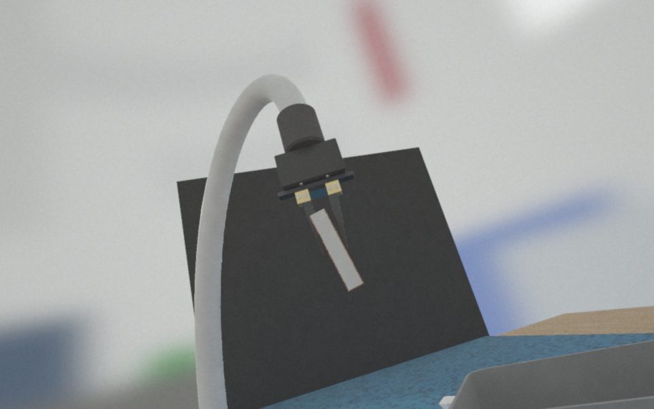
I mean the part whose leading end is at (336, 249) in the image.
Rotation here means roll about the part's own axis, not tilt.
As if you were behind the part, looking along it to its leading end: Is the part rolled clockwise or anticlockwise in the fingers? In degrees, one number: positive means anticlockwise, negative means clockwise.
-11
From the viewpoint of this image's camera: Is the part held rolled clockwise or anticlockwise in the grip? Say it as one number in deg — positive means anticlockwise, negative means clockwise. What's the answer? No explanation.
11
